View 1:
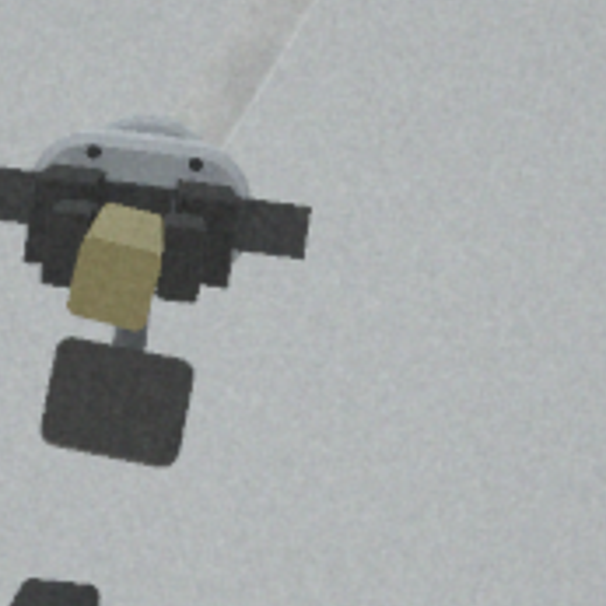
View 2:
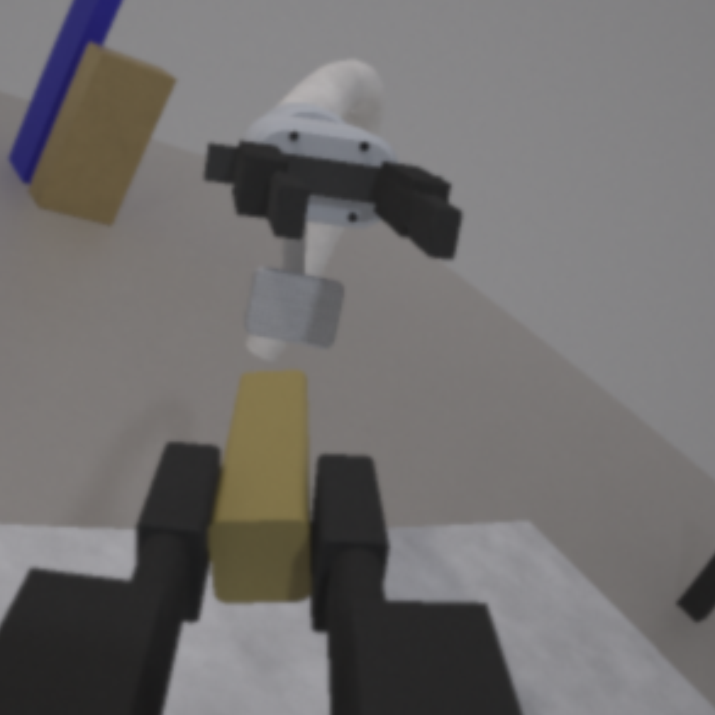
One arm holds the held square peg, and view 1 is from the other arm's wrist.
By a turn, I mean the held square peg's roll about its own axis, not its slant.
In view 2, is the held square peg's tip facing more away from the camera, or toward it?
Away

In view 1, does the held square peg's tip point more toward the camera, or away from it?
Toward

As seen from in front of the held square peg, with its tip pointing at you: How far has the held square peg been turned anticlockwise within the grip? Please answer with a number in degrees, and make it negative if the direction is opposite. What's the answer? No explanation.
-7
